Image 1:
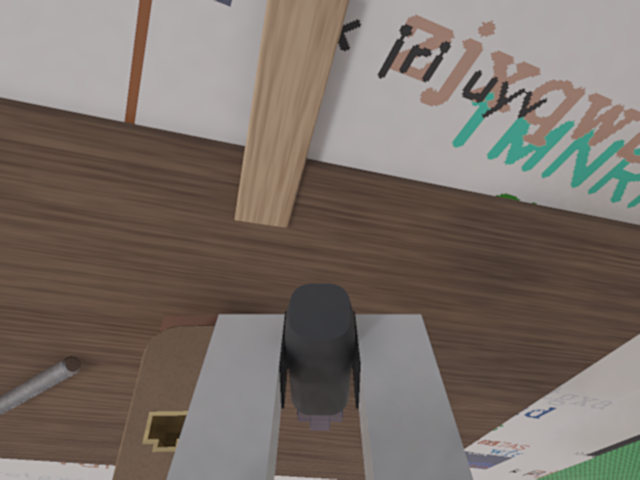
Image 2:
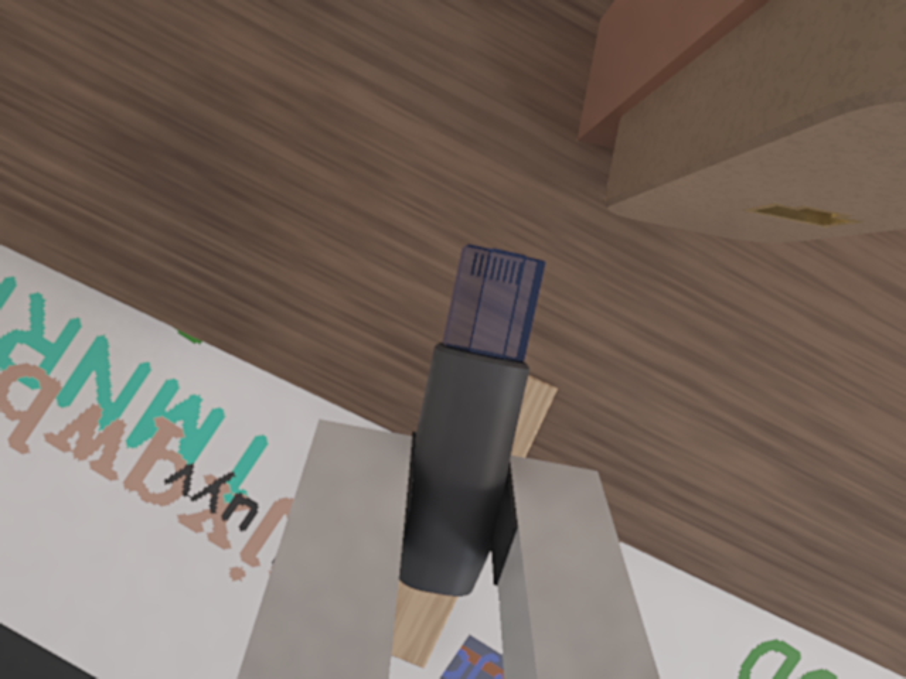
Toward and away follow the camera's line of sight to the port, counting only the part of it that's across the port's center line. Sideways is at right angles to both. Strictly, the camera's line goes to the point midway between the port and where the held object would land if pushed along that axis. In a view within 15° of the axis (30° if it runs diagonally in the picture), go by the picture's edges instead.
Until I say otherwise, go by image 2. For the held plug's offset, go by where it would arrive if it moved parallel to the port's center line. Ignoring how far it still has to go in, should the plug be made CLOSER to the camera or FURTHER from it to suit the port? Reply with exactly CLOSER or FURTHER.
FURTHER
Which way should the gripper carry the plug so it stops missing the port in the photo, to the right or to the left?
It should carry it to the right.
